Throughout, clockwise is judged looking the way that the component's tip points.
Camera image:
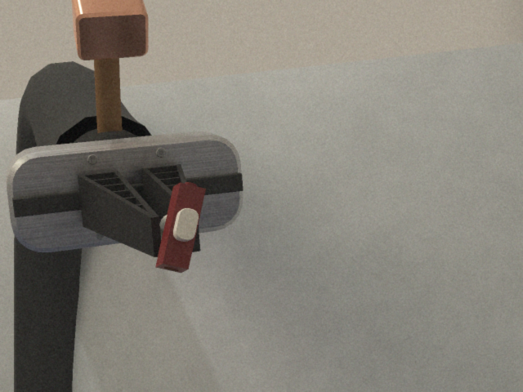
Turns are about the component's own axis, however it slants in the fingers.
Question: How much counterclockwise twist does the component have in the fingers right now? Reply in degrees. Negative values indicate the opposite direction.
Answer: 20
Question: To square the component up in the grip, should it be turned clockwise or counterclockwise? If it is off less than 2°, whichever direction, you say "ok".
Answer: clockwise
